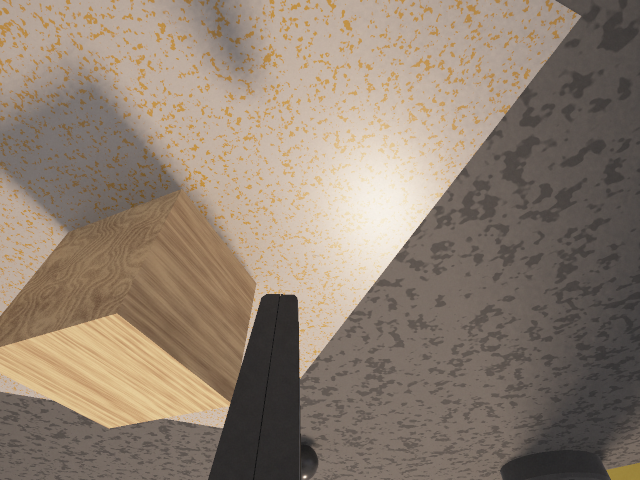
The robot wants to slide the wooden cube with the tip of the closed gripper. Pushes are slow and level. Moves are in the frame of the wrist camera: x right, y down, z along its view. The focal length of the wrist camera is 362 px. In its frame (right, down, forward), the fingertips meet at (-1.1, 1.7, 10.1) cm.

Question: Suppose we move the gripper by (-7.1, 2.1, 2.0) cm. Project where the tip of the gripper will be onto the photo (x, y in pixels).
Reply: (73, 354)

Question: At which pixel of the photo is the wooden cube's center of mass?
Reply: (144, 311)

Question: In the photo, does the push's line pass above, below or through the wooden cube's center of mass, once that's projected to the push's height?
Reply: Above it

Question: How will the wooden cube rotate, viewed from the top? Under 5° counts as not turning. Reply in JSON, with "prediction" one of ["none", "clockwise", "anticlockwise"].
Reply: {"prediction": "anticlockwise"}

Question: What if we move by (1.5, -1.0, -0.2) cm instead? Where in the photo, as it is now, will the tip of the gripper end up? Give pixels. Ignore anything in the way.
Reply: (335, 265)

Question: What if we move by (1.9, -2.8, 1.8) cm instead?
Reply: (344, 205)

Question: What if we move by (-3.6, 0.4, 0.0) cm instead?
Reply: (152, 315)
